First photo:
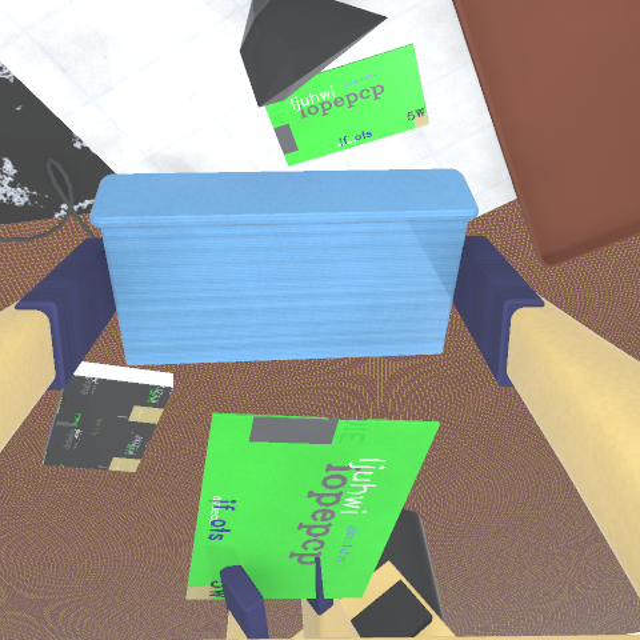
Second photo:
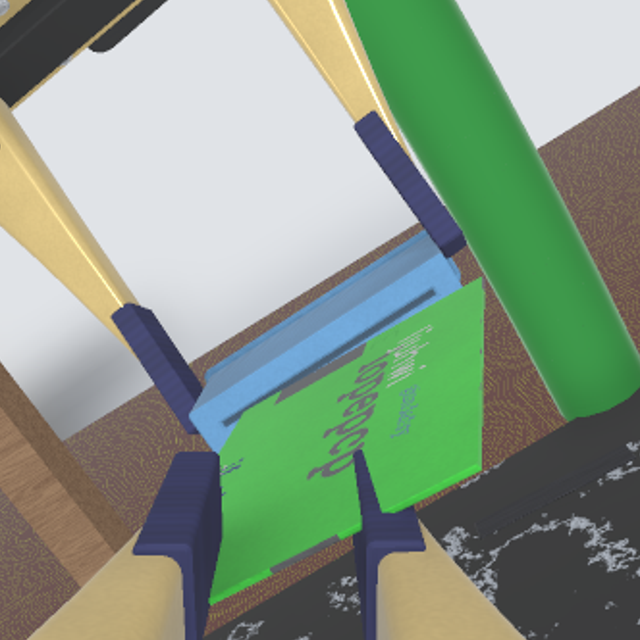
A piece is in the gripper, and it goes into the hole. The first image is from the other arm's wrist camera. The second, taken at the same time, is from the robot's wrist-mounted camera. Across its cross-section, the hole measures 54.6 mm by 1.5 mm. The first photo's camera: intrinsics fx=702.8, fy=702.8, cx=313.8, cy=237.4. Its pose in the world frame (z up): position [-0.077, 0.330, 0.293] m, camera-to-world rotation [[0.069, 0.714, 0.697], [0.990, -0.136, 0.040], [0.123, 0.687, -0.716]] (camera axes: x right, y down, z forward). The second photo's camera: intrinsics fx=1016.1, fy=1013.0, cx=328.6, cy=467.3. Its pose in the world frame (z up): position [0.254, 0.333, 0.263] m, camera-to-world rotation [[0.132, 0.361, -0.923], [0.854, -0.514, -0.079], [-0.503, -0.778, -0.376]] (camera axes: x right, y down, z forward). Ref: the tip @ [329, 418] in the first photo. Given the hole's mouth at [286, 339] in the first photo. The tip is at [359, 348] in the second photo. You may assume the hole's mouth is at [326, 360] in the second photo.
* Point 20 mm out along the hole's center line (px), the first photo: [285, 400]
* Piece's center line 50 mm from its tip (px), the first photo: [294, 534]
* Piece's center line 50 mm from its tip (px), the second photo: [320, 449]
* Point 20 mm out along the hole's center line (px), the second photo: [323, 383]
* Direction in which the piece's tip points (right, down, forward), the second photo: [0.14, -0.41, 0.90]
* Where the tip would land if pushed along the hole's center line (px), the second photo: [358, 324]
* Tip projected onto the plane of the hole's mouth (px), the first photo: [334, 347]
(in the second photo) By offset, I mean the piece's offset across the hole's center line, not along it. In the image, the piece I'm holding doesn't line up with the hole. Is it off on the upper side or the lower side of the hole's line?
upper
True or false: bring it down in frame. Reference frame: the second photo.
True
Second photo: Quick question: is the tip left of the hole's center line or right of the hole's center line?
Right
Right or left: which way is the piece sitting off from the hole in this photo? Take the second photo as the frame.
right
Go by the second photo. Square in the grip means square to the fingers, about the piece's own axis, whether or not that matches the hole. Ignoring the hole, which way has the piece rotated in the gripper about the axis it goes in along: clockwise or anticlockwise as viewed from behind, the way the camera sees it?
anticlockwise
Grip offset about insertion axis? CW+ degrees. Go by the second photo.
-32°
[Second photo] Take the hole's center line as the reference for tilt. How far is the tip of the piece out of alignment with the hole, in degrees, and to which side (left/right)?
7 degrees, right
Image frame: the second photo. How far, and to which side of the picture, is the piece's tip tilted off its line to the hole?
7° to the right
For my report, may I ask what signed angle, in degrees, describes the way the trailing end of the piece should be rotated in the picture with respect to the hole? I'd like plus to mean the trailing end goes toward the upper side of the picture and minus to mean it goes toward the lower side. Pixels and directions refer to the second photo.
+5°
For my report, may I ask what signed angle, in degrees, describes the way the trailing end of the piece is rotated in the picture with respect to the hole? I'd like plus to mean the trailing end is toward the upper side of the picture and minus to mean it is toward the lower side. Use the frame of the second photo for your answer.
-5°
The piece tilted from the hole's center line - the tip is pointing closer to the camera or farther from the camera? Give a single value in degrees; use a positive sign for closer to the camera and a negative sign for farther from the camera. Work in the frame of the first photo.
0
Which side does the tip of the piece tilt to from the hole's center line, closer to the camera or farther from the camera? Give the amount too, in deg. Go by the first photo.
0°
